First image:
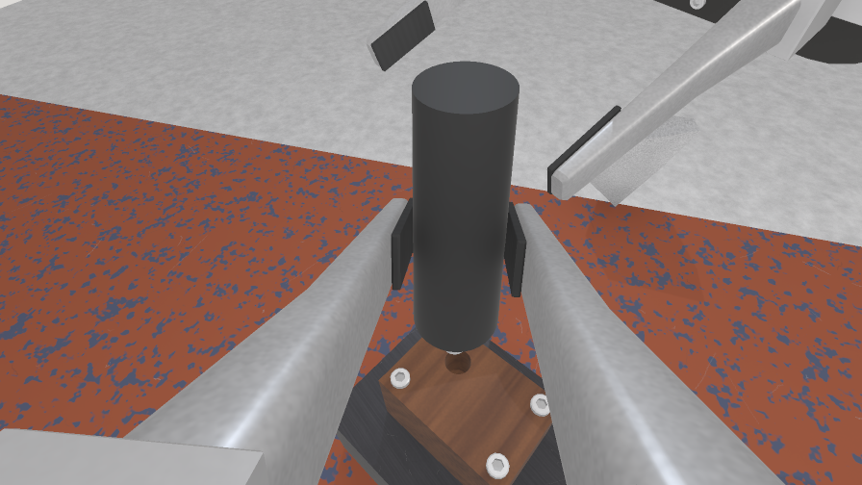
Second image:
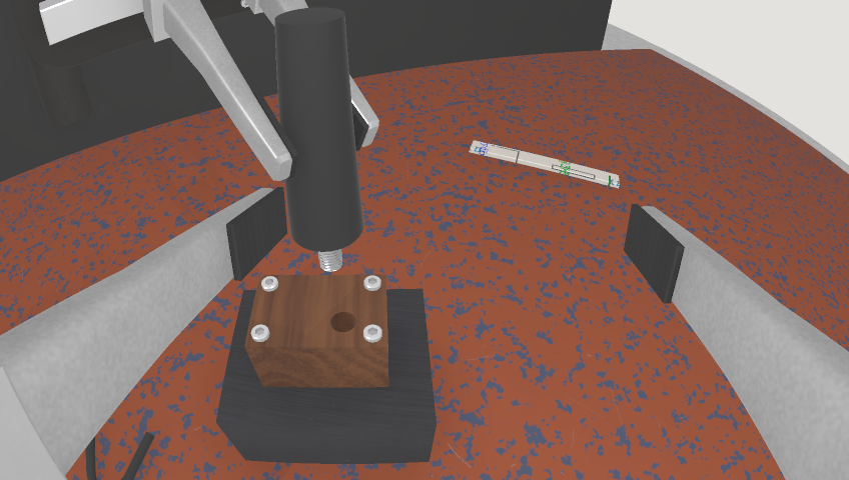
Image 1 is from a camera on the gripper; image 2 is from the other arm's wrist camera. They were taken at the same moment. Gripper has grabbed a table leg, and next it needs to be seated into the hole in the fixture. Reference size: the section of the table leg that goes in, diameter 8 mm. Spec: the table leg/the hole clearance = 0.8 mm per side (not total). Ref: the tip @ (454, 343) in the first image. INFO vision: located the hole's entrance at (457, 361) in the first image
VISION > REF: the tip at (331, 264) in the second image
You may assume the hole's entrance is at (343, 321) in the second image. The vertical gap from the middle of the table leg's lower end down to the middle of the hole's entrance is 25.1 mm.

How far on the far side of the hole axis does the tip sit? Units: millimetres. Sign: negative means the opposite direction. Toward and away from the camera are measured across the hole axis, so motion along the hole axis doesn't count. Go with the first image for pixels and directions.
-6.1

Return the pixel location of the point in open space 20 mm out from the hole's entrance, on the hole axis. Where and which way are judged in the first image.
(459, 334)

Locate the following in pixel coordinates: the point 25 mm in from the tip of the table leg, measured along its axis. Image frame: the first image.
(456, 297)

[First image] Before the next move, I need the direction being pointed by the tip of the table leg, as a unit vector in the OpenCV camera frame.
[0.02, 0.67, 0.74]

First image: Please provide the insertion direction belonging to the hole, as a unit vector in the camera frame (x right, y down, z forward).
[0.02, 0.67, 0.74]

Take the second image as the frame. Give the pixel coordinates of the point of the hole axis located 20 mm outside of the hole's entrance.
(338, 286)

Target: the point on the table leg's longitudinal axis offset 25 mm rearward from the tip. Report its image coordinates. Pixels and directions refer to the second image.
(324, 206)

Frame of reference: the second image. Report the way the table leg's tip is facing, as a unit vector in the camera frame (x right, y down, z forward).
[-0.06, 0.73, 0.68]

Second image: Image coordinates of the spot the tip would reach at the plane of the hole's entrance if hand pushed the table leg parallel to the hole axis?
(337, 309)

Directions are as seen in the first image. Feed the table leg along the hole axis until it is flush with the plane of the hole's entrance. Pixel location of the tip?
(452, 377)

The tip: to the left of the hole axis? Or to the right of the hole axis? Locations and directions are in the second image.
left

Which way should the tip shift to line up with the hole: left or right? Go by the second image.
right
